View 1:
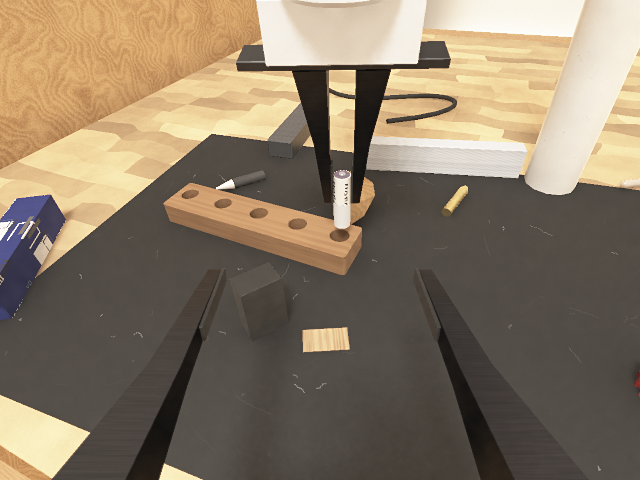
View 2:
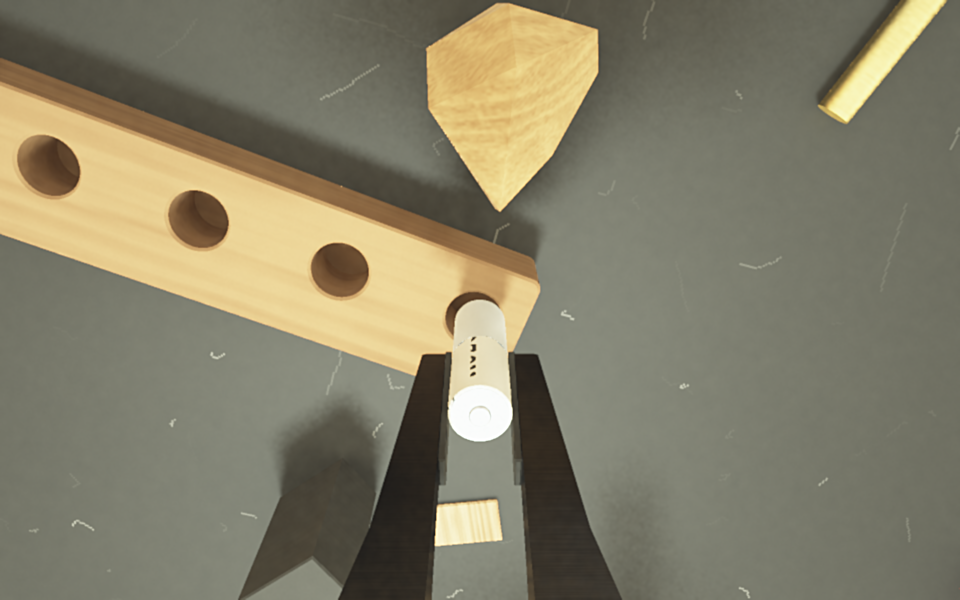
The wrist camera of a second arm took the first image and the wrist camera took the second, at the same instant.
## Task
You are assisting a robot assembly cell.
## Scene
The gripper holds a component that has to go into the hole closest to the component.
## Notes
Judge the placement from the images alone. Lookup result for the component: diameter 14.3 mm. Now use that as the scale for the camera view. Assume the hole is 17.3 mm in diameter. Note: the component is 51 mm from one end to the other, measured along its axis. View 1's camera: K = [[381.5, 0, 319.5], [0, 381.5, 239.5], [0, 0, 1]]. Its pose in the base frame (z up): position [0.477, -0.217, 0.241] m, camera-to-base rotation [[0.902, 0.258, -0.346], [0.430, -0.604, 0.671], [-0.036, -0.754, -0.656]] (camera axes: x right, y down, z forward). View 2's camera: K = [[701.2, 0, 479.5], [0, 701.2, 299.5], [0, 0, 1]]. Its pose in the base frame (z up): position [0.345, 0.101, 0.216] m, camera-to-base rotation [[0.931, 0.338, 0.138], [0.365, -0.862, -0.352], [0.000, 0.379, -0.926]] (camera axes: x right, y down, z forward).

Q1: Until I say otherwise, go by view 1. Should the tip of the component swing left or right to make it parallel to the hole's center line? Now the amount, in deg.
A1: 0.0°
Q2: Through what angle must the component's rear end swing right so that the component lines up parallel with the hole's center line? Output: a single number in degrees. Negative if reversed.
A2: 0.0
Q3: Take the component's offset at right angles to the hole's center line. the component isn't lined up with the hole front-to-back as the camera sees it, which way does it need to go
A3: forward, toward the camera
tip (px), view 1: [342, 223]
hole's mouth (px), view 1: [339, 234]
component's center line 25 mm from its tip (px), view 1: [342, 200]
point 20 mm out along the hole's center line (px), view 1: [339, 216]
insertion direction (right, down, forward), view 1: [0.04, 0.75, 0.66]
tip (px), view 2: [480, 322]
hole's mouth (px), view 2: [473, 319]
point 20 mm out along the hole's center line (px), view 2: [472, 348]
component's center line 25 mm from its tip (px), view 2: [480, 362]
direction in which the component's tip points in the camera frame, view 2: [0.00, -0.38, 0.93]
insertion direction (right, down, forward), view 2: [0.00, -0.38, 0.93]
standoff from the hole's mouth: 9.8 mm
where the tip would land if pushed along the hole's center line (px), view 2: [480, 309]
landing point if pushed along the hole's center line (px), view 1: [342, 232]
